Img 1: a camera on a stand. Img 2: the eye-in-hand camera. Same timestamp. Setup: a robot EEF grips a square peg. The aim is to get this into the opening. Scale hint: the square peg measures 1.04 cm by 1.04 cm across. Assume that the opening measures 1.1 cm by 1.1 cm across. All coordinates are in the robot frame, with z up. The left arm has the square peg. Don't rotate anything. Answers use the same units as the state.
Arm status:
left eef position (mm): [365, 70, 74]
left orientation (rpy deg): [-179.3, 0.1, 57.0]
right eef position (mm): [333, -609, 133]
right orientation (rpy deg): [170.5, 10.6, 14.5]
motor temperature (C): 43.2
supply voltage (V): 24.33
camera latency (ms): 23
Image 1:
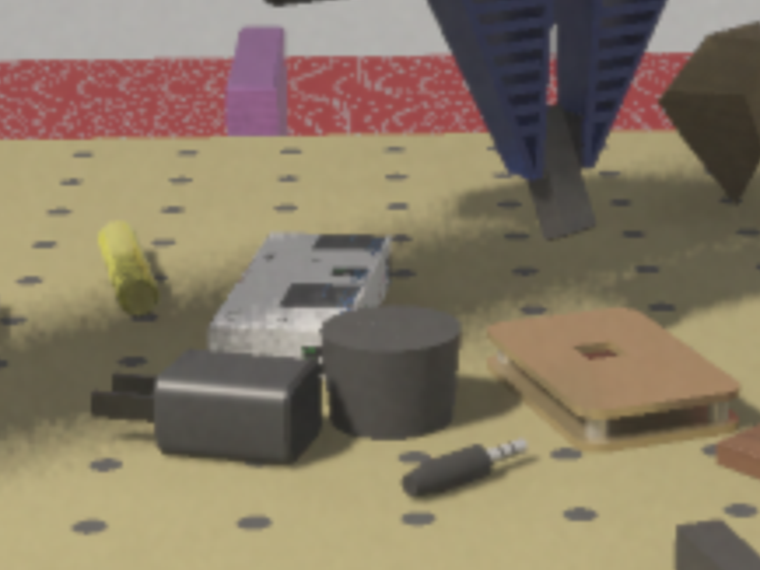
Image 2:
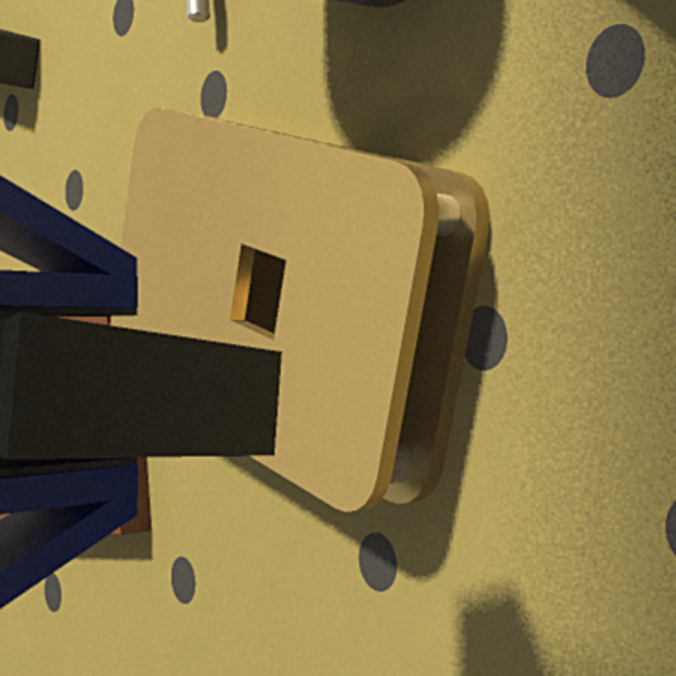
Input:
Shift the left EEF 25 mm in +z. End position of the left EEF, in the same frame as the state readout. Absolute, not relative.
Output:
[365, 70, 99]
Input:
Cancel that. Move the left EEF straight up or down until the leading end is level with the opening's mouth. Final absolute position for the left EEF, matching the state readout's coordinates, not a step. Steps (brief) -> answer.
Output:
Now at [365, 70, 74]
Move by [0, 0, -22]
x: 365 + 0 = 365
y: 70 + 0 = 70
z: 74 - 22 = 52
Answer: [365, 70, 52]
